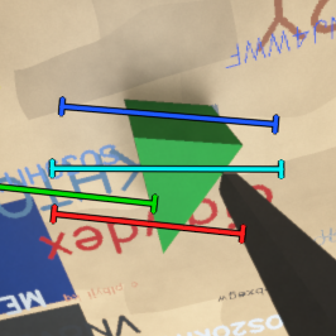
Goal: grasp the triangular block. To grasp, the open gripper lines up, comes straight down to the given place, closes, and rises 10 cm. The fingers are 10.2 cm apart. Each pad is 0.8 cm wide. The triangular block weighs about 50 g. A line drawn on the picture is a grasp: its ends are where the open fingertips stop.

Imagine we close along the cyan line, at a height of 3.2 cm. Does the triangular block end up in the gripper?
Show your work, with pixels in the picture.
Open fingertips: (52, 168) and (281, 169)
Way in: clear.
The fingers overlap it by 0.9 cm from their tips.
Width at the pads: 3.3 cm
Once gripped, the pads press on it about 20° from head-on.
Weight: about 50 g
Center of mass: (169, 158), 0.2 cm horizontally from the middle of where it's gripped
The pads can hold that.
Answer: Yes
